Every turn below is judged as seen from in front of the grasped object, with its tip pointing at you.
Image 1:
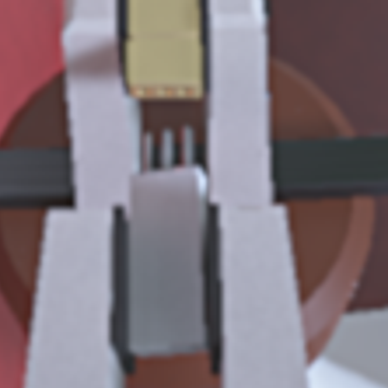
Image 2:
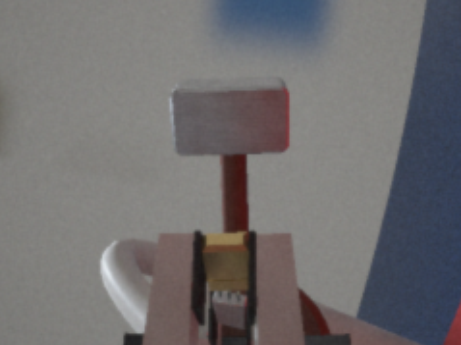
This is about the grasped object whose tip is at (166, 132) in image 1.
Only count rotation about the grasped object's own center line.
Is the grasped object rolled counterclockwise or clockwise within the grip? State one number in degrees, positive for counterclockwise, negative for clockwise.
-14
